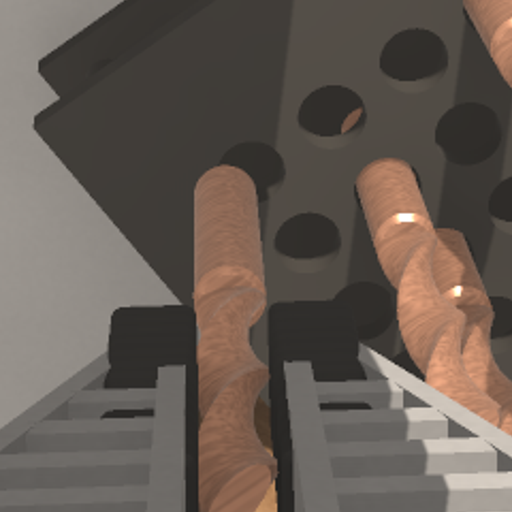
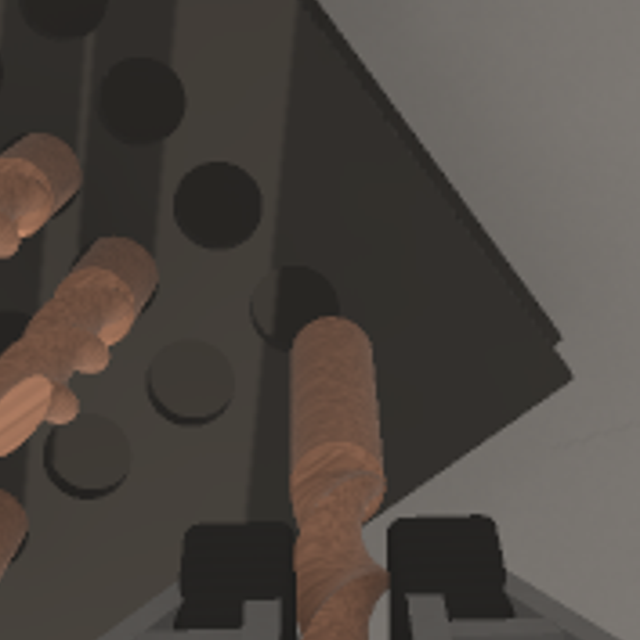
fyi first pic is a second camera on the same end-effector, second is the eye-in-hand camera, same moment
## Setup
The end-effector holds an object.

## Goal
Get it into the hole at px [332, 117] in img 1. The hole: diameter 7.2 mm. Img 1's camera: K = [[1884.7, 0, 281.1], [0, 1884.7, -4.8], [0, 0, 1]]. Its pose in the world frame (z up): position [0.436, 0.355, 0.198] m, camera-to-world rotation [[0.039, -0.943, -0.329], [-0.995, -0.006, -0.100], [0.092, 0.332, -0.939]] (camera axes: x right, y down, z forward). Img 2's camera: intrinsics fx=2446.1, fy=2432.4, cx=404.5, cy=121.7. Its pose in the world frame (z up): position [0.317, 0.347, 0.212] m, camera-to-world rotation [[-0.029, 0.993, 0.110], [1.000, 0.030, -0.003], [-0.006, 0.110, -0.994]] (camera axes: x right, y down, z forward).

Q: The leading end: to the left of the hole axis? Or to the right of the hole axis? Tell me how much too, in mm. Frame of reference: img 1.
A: 12.3 mm left
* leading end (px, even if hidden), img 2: (331, 352)
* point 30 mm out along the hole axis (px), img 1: (371, 249)
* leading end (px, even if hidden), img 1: (225, 193)
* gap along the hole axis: 8.5 mm
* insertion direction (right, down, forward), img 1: [-0.09, -0.33, 0.94]
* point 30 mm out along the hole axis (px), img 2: (149, 478)
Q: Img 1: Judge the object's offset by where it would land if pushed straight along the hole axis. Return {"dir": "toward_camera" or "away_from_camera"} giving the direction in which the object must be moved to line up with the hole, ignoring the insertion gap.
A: {"dir": "toward_camera"}
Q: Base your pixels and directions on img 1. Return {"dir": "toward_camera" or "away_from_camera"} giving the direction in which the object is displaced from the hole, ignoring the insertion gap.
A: {"dir": "away_from_camera"}
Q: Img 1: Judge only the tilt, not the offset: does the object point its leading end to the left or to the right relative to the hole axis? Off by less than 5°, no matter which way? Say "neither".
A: neither
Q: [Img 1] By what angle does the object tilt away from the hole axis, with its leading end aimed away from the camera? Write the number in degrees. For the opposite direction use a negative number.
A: +7
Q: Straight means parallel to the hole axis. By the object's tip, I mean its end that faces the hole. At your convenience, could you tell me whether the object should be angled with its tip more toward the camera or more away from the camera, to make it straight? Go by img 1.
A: Toward
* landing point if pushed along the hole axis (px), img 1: (219, 158)
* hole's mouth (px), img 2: (190, 383)
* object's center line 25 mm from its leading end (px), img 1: (229, 286)
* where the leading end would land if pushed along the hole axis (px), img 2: (335, 331)
